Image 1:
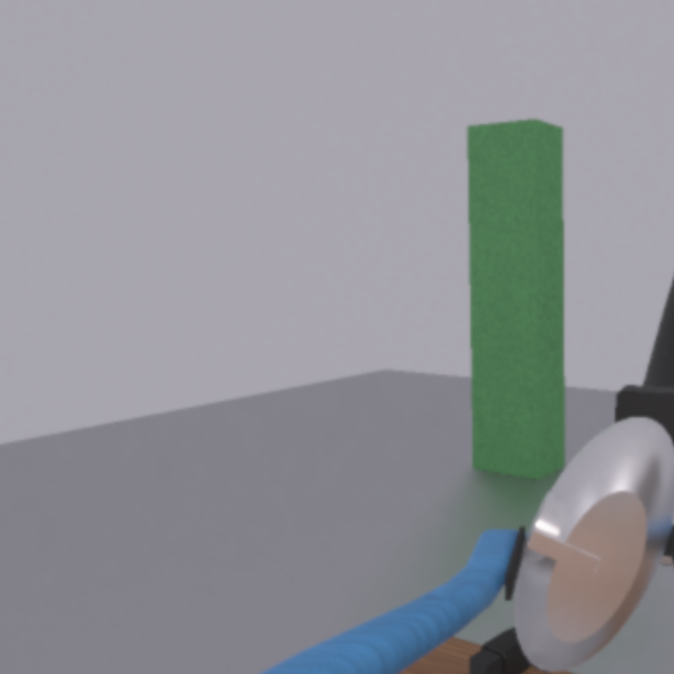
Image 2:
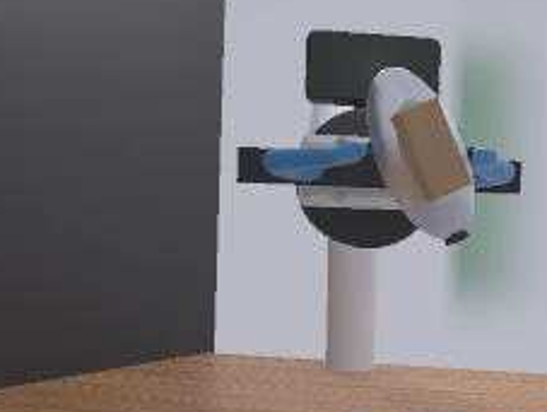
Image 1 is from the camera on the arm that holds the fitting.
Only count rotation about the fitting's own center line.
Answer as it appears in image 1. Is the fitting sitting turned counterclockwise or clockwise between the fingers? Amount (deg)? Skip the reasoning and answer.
Clockwise, 25°
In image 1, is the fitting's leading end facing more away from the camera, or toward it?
Away
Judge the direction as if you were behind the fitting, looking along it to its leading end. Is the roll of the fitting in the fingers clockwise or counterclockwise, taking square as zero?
Clockwise
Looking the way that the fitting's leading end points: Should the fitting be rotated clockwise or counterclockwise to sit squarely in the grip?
Counterclockwise
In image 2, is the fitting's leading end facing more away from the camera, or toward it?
Toward
